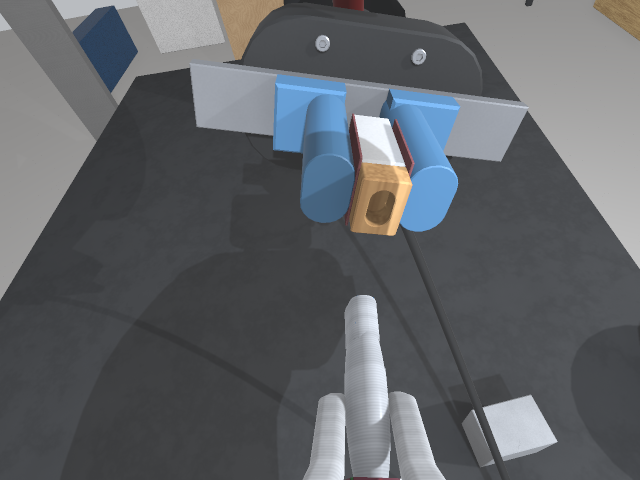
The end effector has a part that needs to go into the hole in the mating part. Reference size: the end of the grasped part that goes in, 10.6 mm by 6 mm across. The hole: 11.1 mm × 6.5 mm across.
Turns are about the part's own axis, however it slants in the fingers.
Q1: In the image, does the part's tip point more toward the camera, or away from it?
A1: away
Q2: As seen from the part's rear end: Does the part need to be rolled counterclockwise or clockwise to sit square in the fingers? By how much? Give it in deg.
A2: counterclockwise, 17°
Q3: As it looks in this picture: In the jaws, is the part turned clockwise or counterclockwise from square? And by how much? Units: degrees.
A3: clockwise, 17°
